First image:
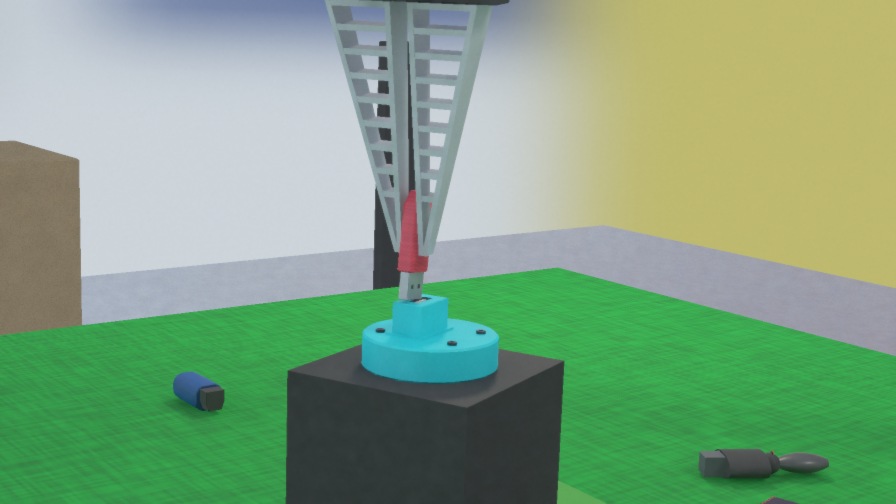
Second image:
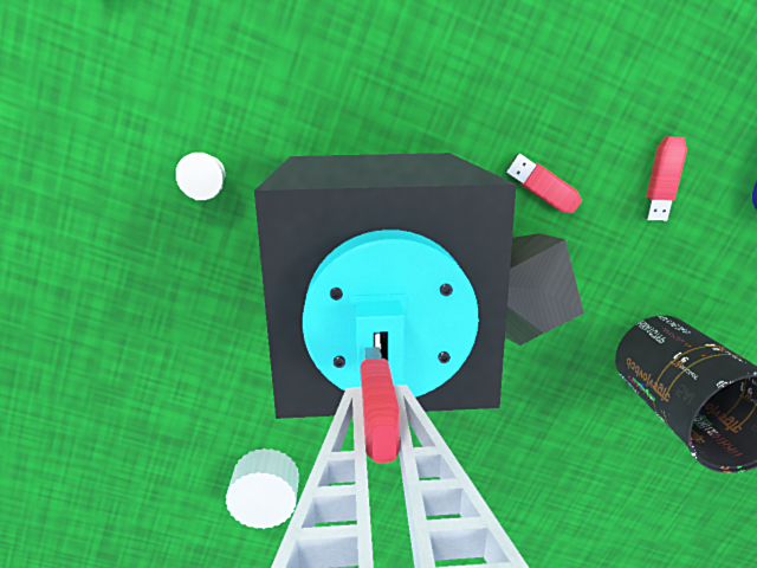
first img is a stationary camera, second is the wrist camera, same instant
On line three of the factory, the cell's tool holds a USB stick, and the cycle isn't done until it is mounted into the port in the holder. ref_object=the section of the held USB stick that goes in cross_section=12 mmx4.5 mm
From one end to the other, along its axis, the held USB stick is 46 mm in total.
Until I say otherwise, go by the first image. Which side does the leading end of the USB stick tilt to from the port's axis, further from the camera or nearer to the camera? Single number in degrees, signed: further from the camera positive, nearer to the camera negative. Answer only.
-5
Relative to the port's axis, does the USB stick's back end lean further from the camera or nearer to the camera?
Further
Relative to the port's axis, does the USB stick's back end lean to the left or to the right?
Right
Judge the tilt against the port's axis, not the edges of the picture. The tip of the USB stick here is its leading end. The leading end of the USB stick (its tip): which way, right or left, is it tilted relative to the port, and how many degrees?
Left, 4°
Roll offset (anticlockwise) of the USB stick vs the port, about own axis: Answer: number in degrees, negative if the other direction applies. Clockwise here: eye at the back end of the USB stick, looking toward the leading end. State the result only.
0
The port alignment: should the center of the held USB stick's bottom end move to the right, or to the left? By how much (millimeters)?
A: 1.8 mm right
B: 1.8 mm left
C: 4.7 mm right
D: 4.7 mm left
C
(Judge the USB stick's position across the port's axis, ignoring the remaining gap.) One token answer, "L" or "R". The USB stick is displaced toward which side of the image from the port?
L
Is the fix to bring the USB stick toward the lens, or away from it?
Away from the lens, 2.6 mm.
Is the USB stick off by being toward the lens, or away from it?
Toward the lens, 2.6 mm.
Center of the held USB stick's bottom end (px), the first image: (409, 299)
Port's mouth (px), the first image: (420, 299)
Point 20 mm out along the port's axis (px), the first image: (422, 253)
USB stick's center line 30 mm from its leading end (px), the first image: (416, 229)
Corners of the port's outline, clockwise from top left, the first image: (408, 301), (423, 296), (433, 298), (418, 303)
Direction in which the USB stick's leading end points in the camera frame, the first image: [-0.10, 0.99, 0.09]
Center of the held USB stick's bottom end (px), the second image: (372, 365)
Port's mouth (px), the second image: (380, 349)
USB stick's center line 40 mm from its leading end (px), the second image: (382, 430)
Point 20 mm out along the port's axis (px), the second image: (385, 383)
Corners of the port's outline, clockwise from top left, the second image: (372, 331), (388, 331), (388, 367), (373, 367)
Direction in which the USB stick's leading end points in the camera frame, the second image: [-0.07, -0.22, 0.97]
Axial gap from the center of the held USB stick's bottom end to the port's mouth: 0.8 mm
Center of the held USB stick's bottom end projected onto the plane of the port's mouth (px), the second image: (372, 363)
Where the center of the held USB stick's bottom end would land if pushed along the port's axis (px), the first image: (409, 300)
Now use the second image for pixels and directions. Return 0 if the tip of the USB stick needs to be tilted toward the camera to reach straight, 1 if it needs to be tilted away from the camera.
0
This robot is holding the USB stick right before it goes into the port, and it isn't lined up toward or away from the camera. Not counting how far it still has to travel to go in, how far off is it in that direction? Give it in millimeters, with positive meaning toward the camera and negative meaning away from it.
-4.5 mm
